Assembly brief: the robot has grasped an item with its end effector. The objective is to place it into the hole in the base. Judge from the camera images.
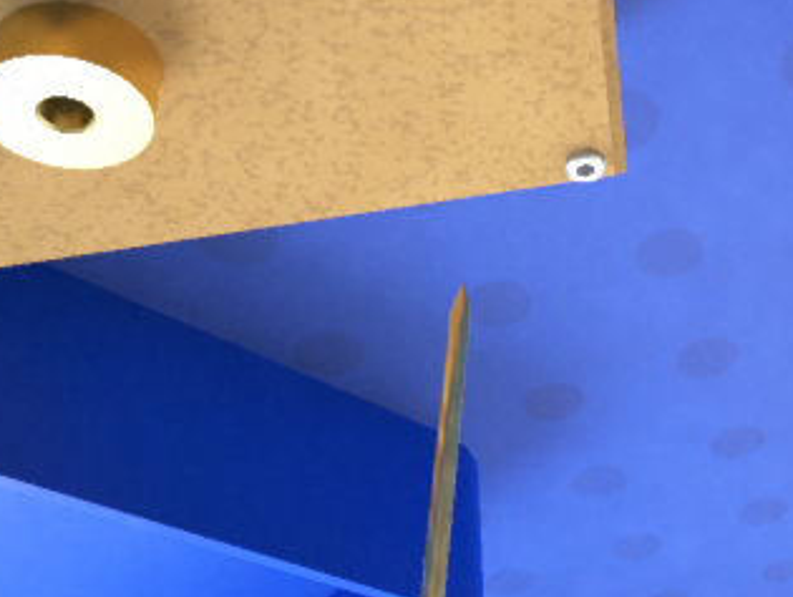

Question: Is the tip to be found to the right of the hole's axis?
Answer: yes
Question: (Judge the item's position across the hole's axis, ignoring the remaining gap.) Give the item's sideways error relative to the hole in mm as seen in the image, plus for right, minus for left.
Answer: +40.6 mm
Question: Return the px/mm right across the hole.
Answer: 11.3
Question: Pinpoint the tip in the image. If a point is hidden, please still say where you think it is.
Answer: [463, 284]
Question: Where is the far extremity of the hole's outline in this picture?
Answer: [67, 131]
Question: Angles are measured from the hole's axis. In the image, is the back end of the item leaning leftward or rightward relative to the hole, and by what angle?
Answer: Leftward, 6°
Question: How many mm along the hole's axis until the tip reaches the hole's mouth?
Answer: 12.0 mm
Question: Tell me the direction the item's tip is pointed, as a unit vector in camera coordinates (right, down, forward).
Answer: [0.00, -0.86, 0.51]
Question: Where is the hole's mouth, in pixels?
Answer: [65, 115]
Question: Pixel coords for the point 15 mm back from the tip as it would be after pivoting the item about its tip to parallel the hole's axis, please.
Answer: [470, 404]
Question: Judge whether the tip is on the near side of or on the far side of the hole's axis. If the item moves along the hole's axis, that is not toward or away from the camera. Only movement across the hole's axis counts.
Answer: far side
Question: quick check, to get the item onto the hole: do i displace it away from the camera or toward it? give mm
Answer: toward the camera, 8.9 mm
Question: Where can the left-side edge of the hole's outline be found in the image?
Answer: [38, 112]
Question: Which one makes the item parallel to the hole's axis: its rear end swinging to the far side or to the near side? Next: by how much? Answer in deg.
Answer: 12 deg to the near side
